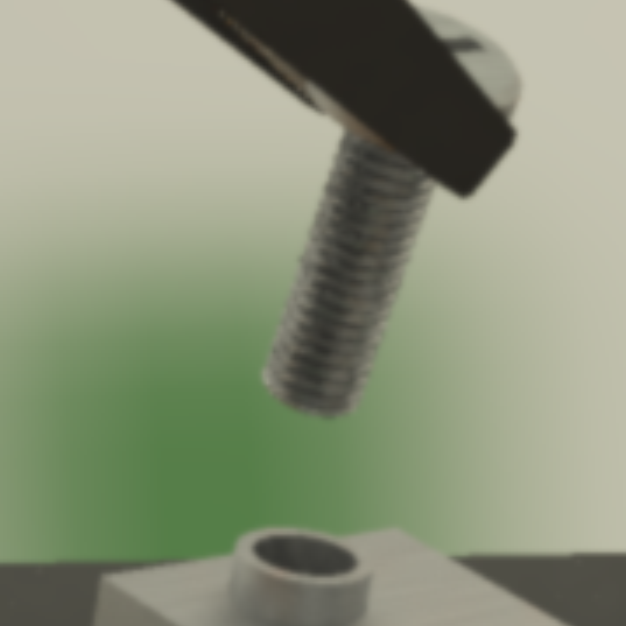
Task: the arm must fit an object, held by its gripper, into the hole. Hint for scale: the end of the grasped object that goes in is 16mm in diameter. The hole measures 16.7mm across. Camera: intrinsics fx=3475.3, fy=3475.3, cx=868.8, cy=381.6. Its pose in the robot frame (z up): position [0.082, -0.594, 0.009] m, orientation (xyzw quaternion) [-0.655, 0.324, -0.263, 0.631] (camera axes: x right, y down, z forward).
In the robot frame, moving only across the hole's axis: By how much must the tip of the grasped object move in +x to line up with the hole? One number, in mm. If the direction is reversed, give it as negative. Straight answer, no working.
4.0

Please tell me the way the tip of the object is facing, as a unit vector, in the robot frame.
[0.03, 0.56, -0.83]

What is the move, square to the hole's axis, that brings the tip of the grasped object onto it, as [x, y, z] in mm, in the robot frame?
[4.0, -0.9, -0.3]

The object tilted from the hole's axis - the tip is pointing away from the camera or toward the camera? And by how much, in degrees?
11 degrees away

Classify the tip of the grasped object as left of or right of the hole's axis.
left

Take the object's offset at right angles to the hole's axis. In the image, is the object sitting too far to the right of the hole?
No

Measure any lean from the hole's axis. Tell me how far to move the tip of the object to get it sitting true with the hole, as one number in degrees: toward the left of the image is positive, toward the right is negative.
-8°

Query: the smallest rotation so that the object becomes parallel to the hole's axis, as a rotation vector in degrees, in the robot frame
[-13, 2, 1]

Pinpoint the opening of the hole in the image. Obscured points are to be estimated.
(305, 555)

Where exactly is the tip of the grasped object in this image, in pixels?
(310, 390)

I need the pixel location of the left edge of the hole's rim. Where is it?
(252, 546)

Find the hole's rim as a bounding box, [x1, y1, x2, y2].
[252, 534, 358, 576]

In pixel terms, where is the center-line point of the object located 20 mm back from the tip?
(347, 282)

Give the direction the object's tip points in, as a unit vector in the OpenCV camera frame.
[-0.35, 0.82, 0.45]

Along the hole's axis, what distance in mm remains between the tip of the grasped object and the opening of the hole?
27.9 mm

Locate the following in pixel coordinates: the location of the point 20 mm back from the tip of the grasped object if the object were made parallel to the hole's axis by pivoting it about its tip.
(332, 268)

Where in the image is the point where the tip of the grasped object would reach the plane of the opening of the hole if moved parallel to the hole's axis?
(281, 556)
